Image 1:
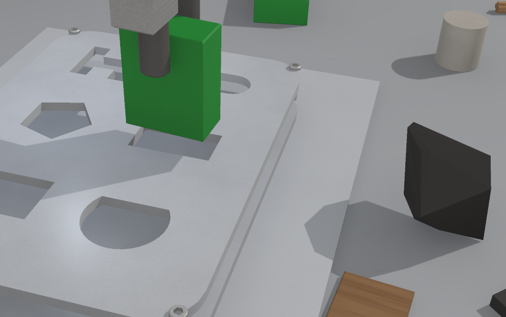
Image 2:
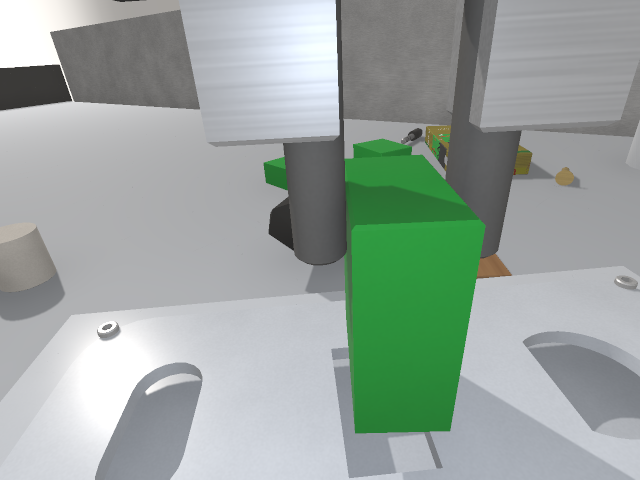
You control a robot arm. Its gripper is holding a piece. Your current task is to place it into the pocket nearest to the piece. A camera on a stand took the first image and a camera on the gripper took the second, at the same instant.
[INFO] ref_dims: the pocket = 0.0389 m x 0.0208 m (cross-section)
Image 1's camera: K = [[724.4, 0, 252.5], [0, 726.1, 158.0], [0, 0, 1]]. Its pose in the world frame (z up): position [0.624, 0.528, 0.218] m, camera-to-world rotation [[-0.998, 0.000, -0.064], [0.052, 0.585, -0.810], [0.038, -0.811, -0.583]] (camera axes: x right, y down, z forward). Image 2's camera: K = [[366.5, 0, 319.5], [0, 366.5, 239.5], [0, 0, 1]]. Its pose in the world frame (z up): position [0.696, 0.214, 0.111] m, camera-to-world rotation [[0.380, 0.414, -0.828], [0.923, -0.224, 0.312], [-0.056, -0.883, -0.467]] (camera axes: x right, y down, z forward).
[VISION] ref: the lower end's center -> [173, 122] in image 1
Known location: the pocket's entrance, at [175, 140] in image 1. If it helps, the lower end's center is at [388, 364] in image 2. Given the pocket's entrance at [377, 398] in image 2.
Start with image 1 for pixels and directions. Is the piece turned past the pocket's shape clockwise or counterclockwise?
clockwise

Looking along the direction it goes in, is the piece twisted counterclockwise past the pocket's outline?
No.

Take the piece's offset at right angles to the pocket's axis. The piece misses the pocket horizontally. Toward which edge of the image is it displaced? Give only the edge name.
left

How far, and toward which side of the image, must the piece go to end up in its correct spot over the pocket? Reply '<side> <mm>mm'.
right 0.7mm

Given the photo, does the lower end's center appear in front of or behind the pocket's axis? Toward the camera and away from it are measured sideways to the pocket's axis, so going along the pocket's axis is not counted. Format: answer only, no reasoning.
in front

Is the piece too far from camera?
No
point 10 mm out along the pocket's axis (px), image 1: [175, 122]
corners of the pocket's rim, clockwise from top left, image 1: [144, 121], [222, 135], [208, 160], [127, 145]
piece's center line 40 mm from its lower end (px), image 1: [171, 42]
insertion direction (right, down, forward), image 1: [-0.04, 0.81, 0.58]
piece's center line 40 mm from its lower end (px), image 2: [394, 220]
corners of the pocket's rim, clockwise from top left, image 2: [331, 348], [397, 342], [443, 468], [348, 478]
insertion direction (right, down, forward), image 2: [0.06, 0.88, 0.47]
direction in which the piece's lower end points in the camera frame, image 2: [0.06, 0.88, 0.47]
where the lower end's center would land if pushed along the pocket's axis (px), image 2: [387, 396]
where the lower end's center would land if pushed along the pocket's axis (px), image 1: [174, 143]
